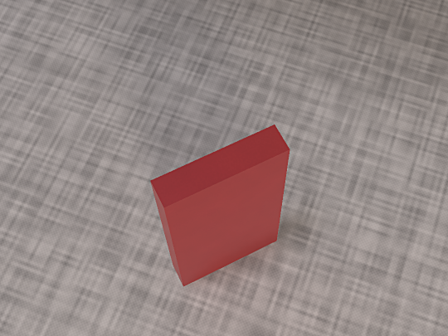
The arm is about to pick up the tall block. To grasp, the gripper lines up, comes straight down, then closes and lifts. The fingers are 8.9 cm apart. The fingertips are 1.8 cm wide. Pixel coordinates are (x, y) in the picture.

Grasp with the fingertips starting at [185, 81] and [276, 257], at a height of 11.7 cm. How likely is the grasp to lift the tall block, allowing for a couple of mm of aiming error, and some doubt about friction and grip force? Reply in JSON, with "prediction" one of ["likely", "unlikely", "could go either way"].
{"prediction": "unlikely"}
